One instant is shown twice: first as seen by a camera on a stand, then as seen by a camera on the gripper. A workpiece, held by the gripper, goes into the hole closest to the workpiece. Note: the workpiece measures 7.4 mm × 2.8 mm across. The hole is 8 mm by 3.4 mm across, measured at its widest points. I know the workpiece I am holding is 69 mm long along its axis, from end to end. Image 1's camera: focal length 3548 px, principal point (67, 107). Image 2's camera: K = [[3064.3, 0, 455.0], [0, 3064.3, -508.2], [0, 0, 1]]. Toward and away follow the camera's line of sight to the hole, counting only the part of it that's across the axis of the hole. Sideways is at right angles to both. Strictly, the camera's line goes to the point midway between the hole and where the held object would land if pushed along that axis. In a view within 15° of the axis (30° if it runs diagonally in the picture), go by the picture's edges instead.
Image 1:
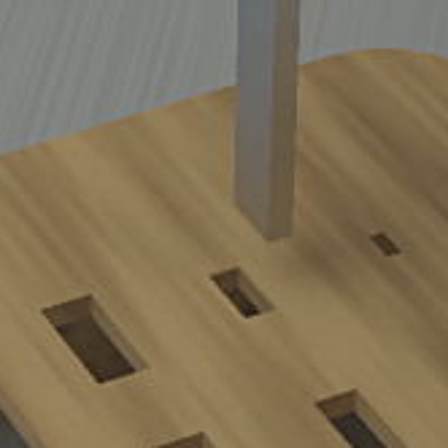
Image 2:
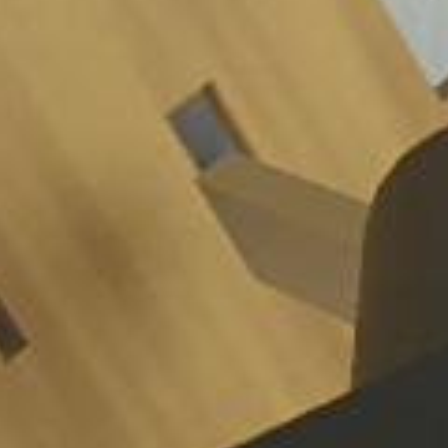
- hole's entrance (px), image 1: (242, 290)
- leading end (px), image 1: (262, 222)
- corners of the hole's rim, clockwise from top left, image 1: (209, 274), (238, 265), (275, 307), (246, 316)
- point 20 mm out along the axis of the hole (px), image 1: (243, 131)
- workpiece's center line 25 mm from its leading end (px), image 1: (268, 17)
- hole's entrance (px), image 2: (221, 152)
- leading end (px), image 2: (240, 214)
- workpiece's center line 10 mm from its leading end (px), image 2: (311, 244)
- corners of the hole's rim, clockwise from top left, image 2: (167, 117), (210, 83), (274, 187), (231, 221)
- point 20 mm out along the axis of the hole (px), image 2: (366, 206)
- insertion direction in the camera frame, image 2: [-0.47, 0.04, 0.88]
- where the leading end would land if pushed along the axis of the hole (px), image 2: (193, 194)
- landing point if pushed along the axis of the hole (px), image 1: (262, 277)
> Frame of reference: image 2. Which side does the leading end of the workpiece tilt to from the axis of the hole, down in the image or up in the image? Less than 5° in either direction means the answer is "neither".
neither
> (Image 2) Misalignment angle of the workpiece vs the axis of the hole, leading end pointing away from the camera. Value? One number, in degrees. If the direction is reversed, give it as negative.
1
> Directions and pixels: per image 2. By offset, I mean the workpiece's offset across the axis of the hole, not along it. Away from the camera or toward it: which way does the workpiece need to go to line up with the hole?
away
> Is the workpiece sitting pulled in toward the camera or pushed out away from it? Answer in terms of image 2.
Pulled in toward the camera, 1 mm.
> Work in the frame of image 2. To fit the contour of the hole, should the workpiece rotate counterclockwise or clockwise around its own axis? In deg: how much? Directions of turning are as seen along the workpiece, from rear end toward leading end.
0°
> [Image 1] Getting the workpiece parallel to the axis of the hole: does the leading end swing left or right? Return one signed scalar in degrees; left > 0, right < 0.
-1
